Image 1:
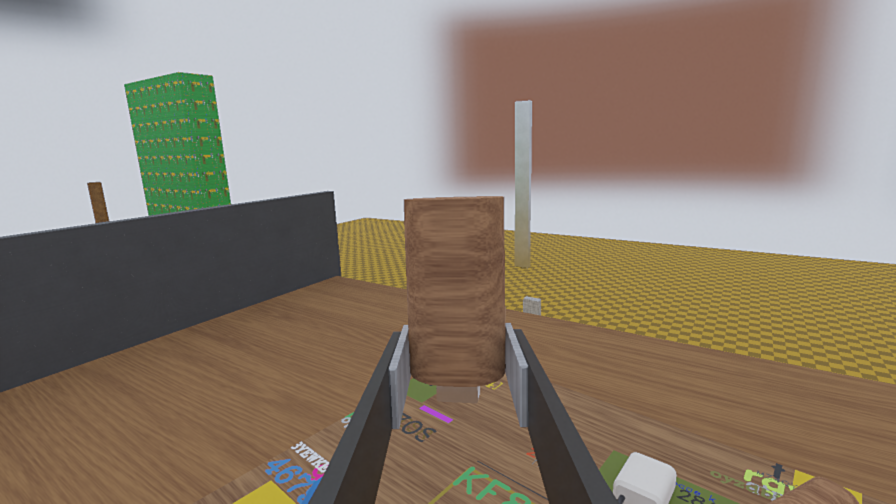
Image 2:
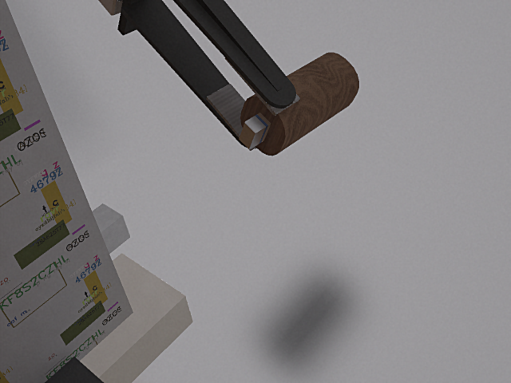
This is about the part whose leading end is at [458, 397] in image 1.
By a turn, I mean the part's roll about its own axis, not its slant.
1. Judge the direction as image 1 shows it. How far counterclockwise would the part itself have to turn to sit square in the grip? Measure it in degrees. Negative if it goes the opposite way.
8.0

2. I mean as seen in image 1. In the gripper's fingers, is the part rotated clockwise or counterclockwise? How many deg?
Clockwise, 8.0 degrees

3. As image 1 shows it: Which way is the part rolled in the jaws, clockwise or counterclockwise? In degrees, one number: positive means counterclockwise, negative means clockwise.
-8.0
